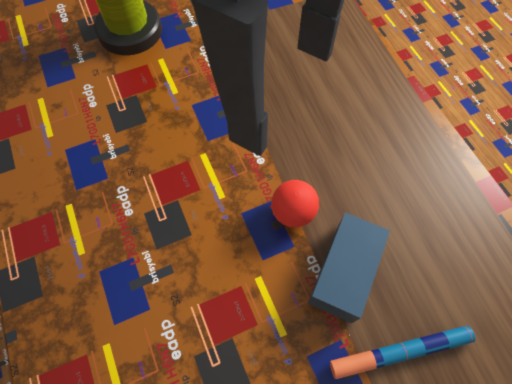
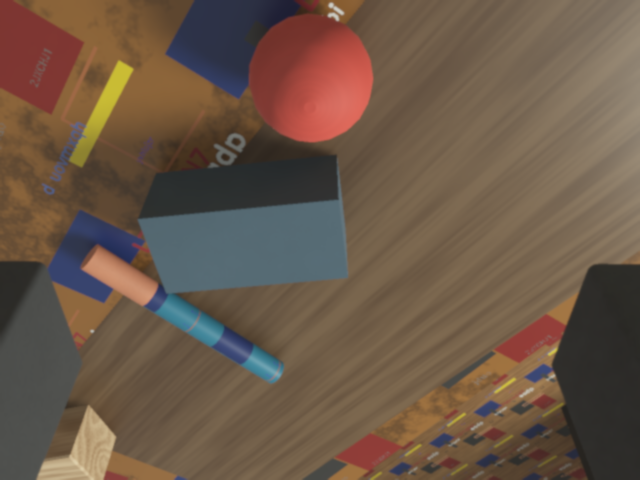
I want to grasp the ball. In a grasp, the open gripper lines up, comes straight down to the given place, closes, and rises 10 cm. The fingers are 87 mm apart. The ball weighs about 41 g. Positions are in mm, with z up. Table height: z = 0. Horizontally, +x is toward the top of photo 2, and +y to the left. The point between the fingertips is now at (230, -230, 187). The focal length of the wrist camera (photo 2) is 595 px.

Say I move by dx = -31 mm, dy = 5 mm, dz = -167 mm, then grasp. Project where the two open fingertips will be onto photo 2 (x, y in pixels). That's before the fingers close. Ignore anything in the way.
(204, 82) and (408, 83)

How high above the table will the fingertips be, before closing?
20 mm

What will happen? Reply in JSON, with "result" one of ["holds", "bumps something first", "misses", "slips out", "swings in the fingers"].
{"result": "holds"}

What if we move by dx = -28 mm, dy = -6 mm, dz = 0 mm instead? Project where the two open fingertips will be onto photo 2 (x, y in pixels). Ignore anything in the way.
(132, 412) and (561, 413)

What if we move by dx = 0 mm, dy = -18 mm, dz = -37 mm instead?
(201, 195) and (593, 197)
